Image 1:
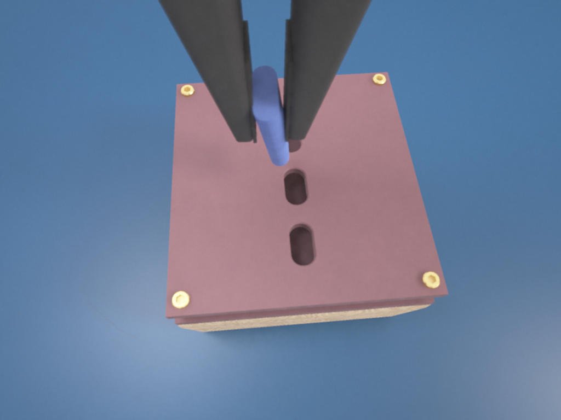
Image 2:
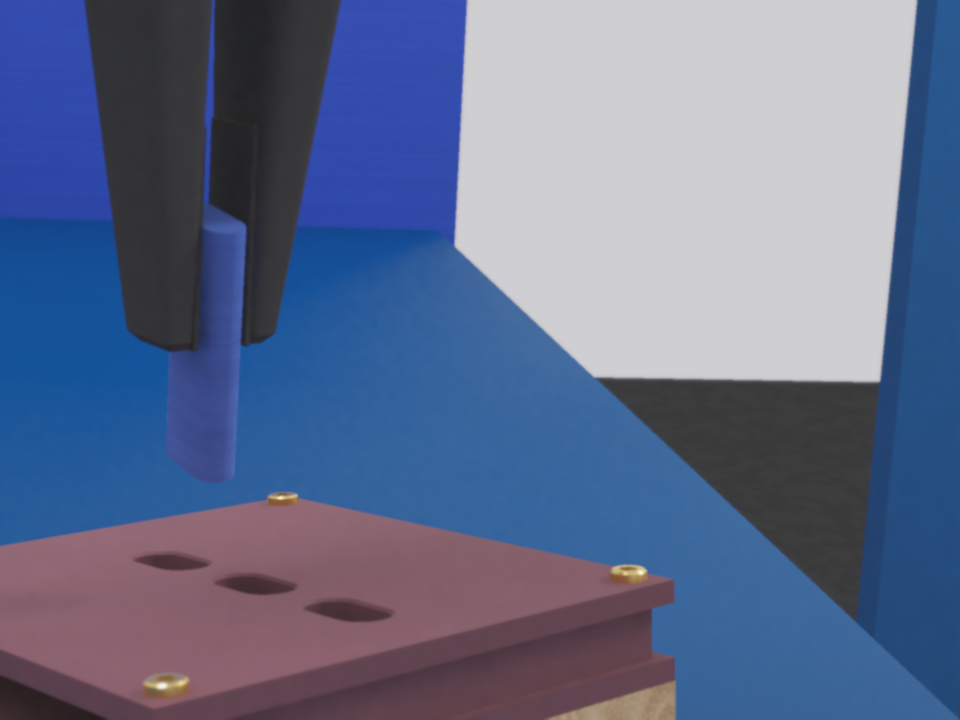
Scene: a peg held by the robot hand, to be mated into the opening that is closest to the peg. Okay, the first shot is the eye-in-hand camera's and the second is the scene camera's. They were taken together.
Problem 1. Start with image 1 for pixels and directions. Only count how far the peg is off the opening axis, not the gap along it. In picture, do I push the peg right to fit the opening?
Yes

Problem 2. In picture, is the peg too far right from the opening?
No

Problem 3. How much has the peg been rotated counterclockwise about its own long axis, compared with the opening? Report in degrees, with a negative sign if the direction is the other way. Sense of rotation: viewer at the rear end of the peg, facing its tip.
-1.7

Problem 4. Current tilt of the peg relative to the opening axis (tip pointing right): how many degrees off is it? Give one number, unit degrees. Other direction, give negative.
+4.1

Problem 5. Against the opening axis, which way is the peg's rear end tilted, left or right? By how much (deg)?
left, 4.1 deg

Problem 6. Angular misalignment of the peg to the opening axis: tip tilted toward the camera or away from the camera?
away

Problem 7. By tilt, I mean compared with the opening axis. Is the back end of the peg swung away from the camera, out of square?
No

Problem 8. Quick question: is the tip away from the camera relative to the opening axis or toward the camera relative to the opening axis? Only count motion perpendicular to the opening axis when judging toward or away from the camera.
away

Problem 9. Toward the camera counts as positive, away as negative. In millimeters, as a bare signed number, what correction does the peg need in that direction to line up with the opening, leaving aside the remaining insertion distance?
4.7
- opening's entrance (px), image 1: x=295, y=185
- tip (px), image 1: x=279, y=146
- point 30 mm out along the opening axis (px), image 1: x=298, y=143
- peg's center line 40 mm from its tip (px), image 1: x=266, y=100
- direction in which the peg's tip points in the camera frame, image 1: [0.08, 0.15, 0.99]
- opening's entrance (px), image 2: x=253, y=583
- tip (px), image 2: x=199, y=463
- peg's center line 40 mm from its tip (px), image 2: x=208, y=242
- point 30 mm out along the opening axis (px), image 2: x=248, y=409
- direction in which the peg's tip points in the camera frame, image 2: [-0.09, 0.91, 0.40]
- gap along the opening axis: 21.0 mm
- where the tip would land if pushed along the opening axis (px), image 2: x=204, y=584
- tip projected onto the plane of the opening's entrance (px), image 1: x=279, y=175

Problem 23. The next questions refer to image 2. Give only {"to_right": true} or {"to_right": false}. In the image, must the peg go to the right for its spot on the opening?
{"to_right": true}

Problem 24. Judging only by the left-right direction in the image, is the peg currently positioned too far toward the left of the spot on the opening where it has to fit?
Yes
